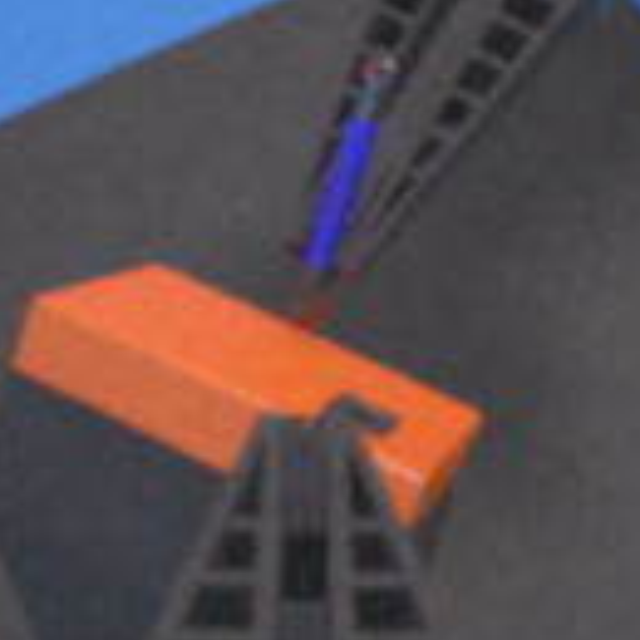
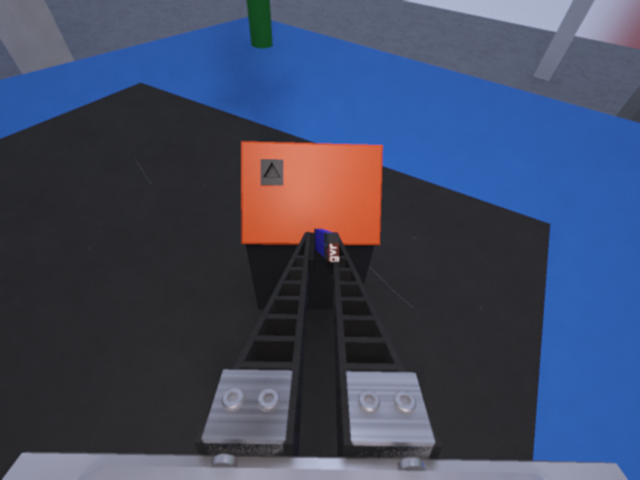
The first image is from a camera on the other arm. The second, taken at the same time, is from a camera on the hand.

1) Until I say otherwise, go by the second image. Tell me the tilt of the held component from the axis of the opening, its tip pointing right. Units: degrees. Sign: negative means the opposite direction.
-4
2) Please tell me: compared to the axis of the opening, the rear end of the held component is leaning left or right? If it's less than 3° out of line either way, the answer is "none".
right
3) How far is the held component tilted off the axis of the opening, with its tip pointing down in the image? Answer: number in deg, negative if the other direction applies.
0
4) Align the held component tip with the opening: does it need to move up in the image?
yes
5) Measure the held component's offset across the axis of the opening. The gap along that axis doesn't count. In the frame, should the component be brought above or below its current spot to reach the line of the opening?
Above
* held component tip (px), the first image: x=301, y=326
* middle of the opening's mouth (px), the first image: x=364, y=411
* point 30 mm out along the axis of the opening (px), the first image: x=428, y=256
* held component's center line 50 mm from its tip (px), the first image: x=376, y=89
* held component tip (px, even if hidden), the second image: x=316, y=237
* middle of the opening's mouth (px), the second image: x=271, y=172
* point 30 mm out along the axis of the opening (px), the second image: x=265, y=163
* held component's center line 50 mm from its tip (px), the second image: x=331, y=246
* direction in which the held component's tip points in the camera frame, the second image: [-0.13, -0.08, 0.99]
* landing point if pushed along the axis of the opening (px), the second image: x=316, y=237
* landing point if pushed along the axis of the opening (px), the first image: x=301, y=328
